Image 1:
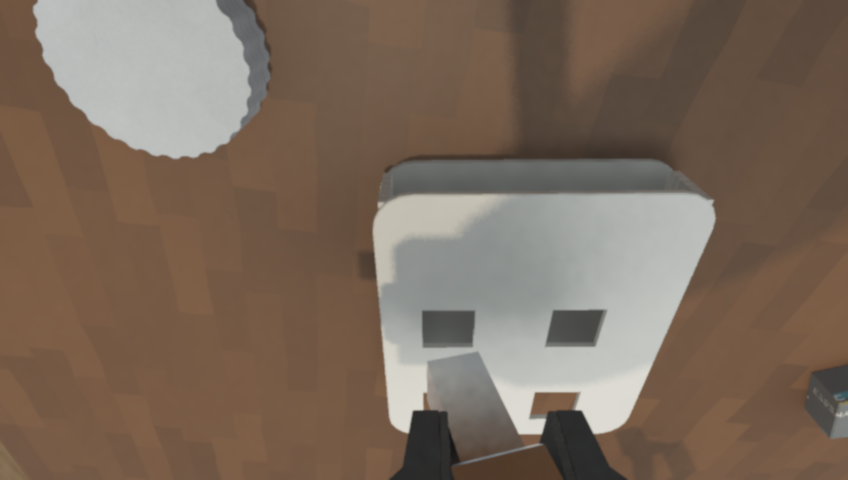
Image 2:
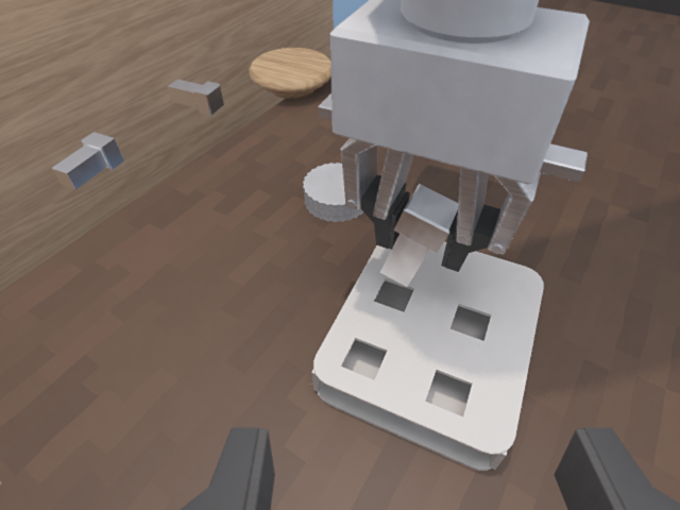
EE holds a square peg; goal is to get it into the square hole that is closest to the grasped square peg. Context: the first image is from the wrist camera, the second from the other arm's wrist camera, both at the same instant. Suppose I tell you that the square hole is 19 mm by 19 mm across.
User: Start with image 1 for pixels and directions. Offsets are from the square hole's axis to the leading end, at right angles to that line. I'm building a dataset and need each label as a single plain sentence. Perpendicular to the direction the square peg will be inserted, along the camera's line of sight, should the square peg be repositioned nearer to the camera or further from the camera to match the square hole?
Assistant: It should be repositioned further from the camera.
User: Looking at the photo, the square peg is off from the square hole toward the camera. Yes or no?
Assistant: Yes
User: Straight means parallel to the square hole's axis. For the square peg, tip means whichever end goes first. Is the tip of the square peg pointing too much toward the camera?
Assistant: No
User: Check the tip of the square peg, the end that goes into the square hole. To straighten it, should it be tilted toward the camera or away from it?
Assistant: Toward the camera
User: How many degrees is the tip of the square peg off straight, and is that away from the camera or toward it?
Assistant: 3°, away from the camera
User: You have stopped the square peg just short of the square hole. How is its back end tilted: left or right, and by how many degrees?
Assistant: Right, 14°
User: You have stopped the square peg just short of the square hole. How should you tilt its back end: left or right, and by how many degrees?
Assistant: Left, 14°
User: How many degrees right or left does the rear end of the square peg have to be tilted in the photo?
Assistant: 14° left.
